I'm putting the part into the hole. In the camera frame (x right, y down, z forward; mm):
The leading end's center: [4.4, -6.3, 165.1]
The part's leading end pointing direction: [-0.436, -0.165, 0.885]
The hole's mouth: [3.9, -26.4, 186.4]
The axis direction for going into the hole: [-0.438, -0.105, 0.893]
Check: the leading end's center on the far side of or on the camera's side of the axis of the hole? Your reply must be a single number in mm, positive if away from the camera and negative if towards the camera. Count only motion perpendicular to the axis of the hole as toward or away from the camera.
-9
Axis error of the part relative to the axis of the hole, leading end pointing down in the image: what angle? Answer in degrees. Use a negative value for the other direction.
-3.5
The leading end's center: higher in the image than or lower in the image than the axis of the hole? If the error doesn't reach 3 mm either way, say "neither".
Lower
